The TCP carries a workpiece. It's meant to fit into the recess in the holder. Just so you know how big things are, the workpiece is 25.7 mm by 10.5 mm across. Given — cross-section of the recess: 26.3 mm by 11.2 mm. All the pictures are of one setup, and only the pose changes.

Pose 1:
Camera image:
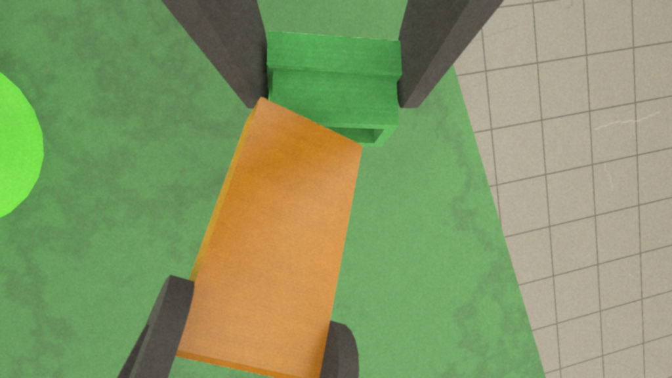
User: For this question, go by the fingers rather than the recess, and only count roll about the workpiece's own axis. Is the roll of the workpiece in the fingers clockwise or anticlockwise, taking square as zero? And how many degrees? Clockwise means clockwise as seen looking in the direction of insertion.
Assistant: 0°
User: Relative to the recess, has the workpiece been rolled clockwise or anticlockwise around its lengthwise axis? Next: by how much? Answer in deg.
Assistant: Clockwise, 19°
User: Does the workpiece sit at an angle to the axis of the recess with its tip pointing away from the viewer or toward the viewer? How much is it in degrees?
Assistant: Away, 14°
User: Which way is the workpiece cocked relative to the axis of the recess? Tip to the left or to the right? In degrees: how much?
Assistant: Right, 12°
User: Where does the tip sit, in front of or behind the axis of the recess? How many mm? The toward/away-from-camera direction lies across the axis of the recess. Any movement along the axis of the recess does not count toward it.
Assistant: In front, 14.3 mm
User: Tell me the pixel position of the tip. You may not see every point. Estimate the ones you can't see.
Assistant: (305, 130)
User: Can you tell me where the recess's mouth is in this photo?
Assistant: (332, 134)
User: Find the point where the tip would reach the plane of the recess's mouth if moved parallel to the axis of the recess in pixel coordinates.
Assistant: (305, 113)
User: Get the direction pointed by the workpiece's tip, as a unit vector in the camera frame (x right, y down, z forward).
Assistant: [0.18, -0.87, 0.45]

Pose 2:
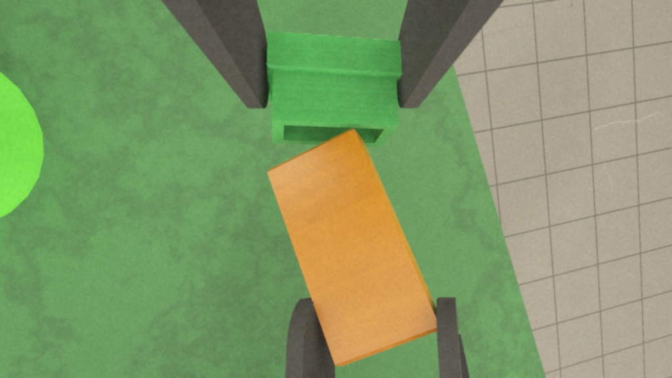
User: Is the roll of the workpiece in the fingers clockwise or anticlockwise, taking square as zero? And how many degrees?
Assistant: 0°
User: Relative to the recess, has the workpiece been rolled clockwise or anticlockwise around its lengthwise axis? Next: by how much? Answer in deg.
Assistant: Anticlockwise, 26°
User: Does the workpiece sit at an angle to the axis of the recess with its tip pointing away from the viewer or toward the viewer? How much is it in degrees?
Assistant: Away, 5°
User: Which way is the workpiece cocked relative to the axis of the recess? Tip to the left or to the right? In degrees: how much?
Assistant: Left, 20°
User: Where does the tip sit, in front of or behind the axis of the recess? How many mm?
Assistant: Behind, 0.7 mm
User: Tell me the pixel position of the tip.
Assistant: (315, 153)
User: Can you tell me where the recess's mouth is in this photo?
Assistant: (332, 134)
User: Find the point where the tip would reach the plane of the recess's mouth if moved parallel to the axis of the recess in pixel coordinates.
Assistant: (315, 135)
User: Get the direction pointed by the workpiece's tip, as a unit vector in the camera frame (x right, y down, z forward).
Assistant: [-0.36, -0.89, 0.27]

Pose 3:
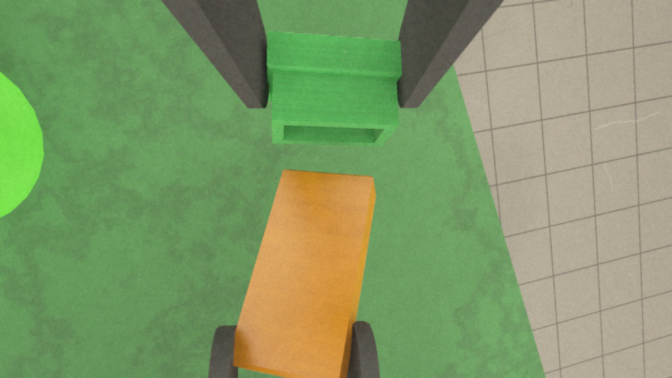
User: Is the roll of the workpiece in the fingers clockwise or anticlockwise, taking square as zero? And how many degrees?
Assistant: Anticlockwise, 18°
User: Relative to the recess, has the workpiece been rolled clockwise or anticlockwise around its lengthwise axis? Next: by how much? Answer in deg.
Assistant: Anticlockwise, 19°
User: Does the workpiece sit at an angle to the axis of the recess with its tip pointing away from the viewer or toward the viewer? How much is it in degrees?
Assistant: Away, 15°
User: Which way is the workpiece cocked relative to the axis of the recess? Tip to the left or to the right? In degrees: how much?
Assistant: Right, 12°
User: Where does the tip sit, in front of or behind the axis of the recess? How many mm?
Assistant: Behind, 8.3 mm
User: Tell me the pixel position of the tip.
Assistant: (330, 180)
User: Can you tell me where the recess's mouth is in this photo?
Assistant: (332, 134)
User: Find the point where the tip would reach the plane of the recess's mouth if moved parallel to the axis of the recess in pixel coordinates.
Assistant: (330, 144)
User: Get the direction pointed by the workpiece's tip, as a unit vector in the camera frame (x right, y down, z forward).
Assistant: [0.19, -0.87, 0.46]

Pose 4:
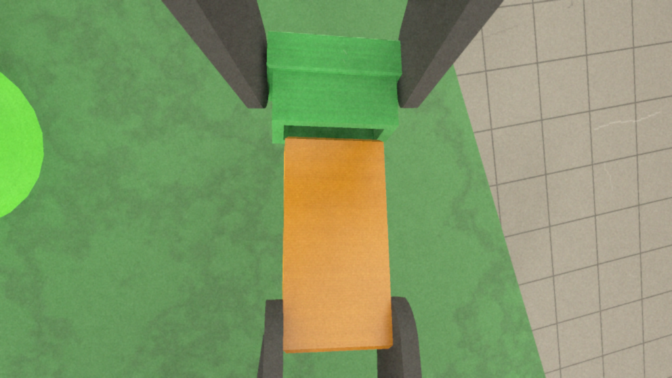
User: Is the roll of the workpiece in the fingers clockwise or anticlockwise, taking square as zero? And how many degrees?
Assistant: 0°
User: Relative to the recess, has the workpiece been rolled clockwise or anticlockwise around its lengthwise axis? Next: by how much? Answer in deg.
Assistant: 0°
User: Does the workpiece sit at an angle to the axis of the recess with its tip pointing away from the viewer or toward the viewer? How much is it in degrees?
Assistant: 0°
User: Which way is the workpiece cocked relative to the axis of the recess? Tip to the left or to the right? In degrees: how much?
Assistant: 0°
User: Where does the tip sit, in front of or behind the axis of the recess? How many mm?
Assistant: 0.0 mm
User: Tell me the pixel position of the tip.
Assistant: (332, 143)
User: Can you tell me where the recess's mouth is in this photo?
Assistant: (332, 134)
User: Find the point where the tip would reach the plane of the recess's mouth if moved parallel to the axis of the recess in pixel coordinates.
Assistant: (332, 134)
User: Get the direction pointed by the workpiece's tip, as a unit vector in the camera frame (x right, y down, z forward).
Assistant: [-0.02, -0.98, 0.22]

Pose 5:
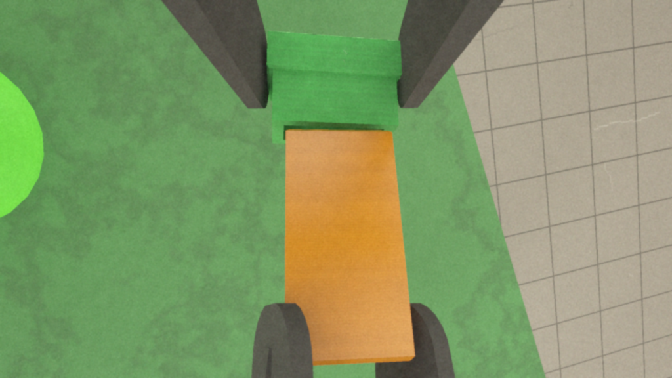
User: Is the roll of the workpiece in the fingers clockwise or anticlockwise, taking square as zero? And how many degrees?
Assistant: Anticlockwise, 21°
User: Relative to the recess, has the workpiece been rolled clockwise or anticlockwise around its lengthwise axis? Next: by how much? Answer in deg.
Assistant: Anticlockwise, 3°
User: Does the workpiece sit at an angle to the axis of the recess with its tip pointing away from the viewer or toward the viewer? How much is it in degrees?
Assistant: Away, 8°
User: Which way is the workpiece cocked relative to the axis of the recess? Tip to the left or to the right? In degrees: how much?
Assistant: Left, 1°
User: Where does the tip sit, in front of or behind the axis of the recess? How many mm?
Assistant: In front, 7.1 mm
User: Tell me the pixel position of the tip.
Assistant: (337, 138)
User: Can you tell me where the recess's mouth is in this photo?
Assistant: (332, 134)
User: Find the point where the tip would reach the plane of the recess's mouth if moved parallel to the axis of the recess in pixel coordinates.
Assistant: (337, 124)
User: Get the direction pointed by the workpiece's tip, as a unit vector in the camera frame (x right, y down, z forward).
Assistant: [-0.04, -0.94, 0.35]

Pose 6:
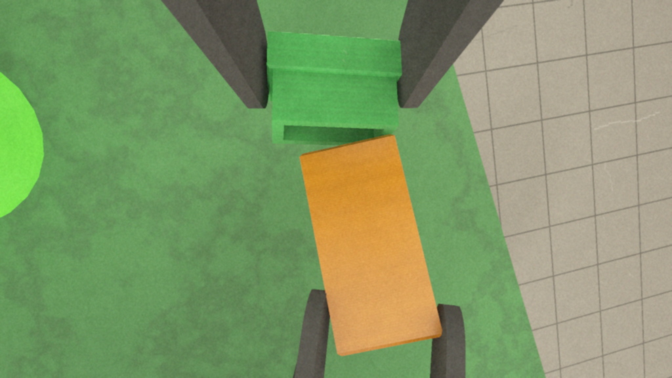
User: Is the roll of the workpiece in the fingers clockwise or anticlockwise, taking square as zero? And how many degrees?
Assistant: Clockwise, 1°
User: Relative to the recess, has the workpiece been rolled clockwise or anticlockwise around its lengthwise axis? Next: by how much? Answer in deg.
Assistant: Anticlockwise, 14°
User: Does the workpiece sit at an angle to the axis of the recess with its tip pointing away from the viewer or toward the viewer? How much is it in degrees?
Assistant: Toward, 2°
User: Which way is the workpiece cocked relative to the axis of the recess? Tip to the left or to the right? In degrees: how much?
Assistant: Left, 10°
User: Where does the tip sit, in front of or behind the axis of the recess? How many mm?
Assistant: Behind, 2.4 mm
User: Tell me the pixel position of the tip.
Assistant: (347, 148)
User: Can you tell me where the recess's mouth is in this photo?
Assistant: (332, 134)
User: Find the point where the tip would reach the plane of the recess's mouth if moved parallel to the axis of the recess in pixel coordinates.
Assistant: (347, 137)
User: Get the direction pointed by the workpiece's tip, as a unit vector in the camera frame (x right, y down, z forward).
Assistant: [-0.20, -0.96, 0.19]
